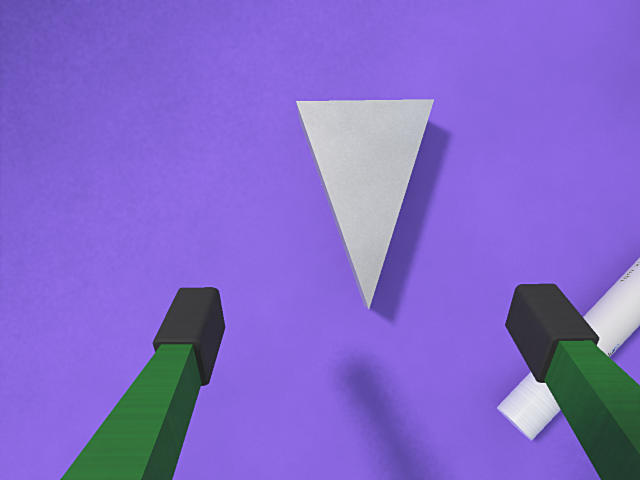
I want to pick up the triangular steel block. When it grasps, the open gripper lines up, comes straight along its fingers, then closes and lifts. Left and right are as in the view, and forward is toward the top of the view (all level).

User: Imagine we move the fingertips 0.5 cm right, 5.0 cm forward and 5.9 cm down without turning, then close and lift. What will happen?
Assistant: It's held firmly, and lifts cleanly.

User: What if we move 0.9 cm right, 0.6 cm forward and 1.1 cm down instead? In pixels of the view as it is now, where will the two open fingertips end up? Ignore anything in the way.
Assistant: (264, 285) and (523, 283)

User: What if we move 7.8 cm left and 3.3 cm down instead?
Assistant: (22, 300) and (240, 298)

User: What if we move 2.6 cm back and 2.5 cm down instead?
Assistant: (240, 384) and (477, 382)

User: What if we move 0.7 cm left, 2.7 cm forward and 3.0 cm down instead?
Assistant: (226, 222) and (448, 220)
